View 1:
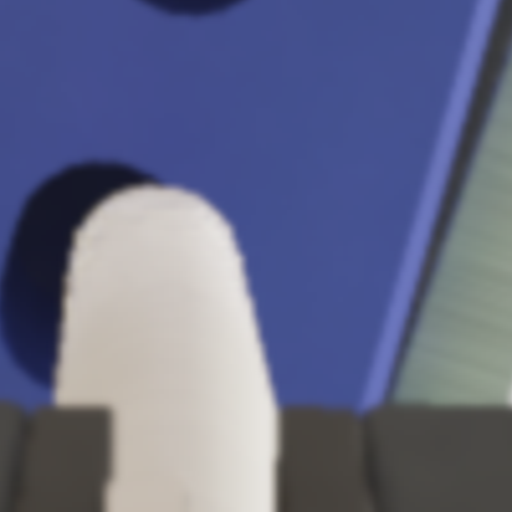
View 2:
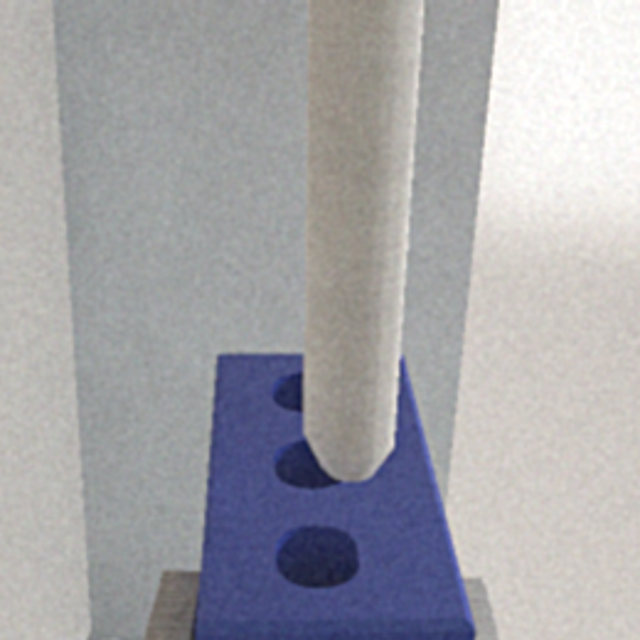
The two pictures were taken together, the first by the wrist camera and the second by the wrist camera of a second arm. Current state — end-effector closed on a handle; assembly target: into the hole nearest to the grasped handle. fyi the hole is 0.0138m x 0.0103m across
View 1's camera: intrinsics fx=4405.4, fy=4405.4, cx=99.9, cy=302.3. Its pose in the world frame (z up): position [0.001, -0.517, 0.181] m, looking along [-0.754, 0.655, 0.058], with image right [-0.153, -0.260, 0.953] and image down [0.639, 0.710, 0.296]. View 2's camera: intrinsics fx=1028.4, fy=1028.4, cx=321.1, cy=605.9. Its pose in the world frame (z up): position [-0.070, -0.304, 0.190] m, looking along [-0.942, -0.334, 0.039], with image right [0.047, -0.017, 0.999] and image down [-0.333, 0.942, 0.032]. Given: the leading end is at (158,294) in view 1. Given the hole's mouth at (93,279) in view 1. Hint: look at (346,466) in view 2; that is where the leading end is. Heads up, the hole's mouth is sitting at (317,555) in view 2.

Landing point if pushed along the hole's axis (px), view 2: (343,546)
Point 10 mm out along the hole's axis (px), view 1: (90,305)
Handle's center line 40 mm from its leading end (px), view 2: (361,99)
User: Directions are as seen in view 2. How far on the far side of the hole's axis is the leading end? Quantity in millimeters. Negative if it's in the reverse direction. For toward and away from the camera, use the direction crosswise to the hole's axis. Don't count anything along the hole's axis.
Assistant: 2.1
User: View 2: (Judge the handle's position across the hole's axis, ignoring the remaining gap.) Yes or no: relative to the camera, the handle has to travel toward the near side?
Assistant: Yes
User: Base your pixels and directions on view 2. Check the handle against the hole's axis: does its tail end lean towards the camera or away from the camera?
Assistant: Away
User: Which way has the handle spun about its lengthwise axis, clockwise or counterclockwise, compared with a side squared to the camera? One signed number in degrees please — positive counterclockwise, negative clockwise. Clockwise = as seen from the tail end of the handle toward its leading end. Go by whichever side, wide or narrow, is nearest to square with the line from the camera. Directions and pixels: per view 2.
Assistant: 29
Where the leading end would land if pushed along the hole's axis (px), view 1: (158,264)
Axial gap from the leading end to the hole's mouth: 11.6 mm
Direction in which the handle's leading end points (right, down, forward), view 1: [0.01, -0.12, 0.99]
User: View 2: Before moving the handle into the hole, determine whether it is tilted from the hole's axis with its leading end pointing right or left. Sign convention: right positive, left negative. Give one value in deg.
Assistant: 0
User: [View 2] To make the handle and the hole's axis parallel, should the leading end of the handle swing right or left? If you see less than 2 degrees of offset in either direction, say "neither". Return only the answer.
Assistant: neither
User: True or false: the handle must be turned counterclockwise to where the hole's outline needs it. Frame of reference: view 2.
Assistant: False
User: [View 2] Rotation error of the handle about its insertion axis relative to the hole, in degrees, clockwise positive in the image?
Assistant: -24
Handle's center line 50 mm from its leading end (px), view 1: (167,428)
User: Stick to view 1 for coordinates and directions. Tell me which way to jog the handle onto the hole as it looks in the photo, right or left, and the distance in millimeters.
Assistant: Left, 3.7 millimeters
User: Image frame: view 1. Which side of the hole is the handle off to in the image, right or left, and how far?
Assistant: Right, 3.7 mm
